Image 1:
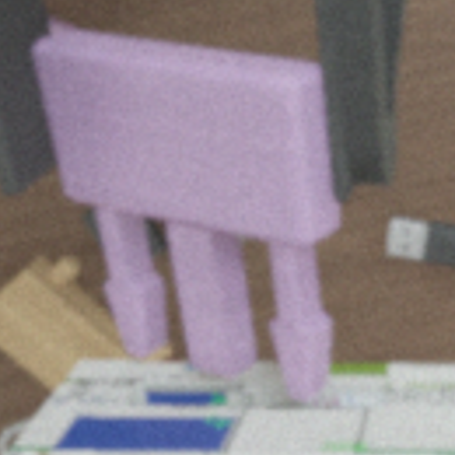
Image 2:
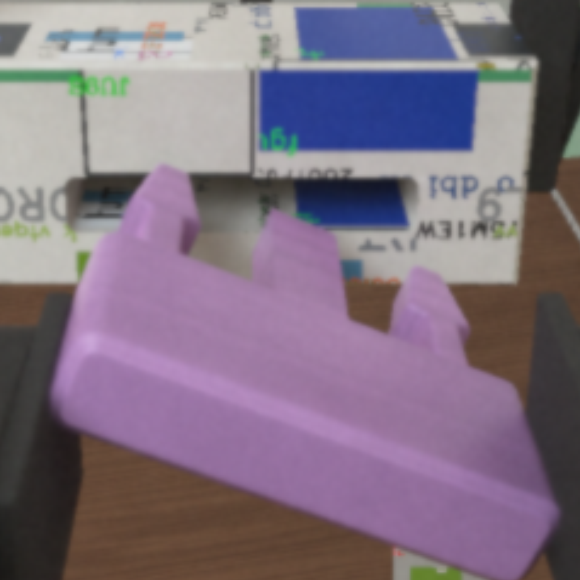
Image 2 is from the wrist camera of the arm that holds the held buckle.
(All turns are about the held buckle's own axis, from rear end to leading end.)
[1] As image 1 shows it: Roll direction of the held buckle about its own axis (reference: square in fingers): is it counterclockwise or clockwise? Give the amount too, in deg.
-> Clockwise, 23 deg
